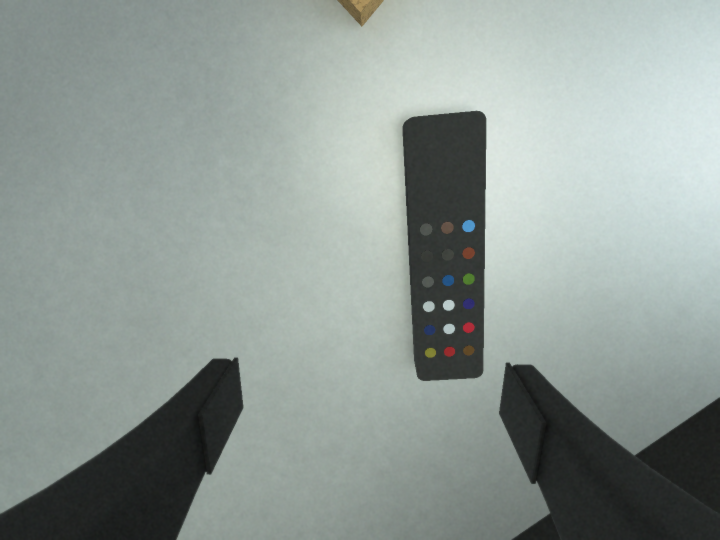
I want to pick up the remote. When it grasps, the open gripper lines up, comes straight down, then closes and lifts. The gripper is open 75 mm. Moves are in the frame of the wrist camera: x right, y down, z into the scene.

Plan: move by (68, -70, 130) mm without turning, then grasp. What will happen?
A finger hits the remote on the way in.
